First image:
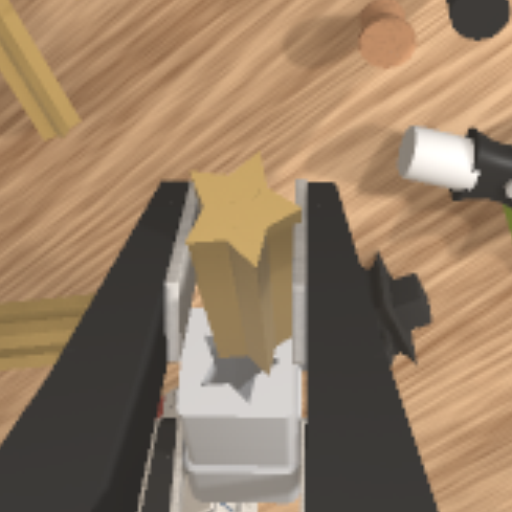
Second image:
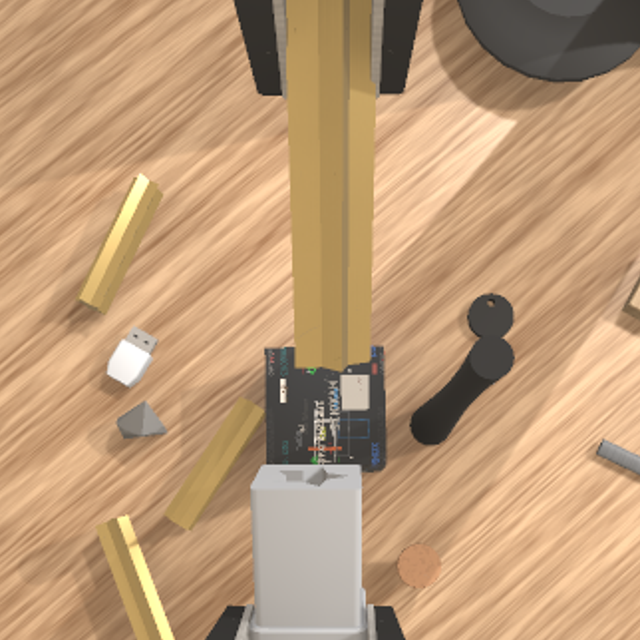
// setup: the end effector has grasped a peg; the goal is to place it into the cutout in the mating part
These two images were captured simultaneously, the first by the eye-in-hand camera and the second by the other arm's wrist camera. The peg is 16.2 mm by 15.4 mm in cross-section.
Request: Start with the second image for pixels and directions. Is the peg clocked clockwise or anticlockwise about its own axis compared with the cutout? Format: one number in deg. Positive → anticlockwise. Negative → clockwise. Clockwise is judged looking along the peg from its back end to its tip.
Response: 0

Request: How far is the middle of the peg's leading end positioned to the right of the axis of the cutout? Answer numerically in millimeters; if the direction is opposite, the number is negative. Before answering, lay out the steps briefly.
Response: Tip at [329, 361], cutout at [308, 476]
Gap along the axis ≈ 25.8 mm
Pushed straight in, it lands at [330, 480]
Its miss has a component of 21.6 px to the right
Scale that way ≈ 4.45 px/mm
Offset = 21.6 / 4.45 = 4.9 mm
So: 4.9

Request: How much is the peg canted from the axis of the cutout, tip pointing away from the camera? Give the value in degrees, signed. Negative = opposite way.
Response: 10

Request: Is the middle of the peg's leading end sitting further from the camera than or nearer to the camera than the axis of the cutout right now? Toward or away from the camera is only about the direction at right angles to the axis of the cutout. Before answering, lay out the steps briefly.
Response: The second image: tip at [329, 361], cutout at [308, 476]
The first image: tip at [256, 331], cutout at [237, 360]
Let g be the gap along the axis, d the offset away from the second image's camera, and s the offset to the right in the second image
s ≈ 4.9 mm
In the second image it looks 23.9 mm out along the axis: 0.97 g + 0.25 d = 23.9
In the first image it looks 4.7 mm out along the axis: 0.36 g + 0.92 d - 0.11 s = 4.7
Solving: g = 25.8 mm, d = -4.4 mm
So: Nearer
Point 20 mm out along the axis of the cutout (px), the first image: [232, 321]
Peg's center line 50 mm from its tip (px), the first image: [245, 252]
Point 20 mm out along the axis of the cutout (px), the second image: [307, 387]
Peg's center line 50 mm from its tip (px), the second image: [327, 78]
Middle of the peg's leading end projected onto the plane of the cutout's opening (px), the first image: [260, 381]

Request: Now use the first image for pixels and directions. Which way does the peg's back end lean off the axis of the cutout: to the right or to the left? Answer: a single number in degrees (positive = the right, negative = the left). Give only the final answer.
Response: -1

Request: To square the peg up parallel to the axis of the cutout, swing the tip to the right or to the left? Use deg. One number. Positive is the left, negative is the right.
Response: 1

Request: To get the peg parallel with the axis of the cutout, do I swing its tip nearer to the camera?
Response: Yes

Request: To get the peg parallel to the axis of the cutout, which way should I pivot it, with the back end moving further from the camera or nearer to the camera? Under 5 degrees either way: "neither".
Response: Further
